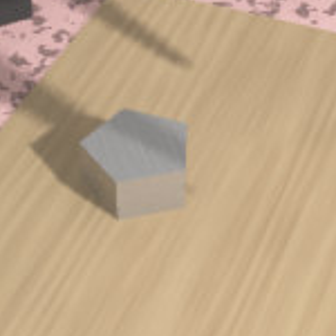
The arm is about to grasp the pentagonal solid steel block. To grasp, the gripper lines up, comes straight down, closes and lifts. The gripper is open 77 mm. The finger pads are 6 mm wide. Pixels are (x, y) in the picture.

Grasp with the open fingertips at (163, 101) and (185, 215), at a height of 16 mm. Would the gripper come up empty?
No.
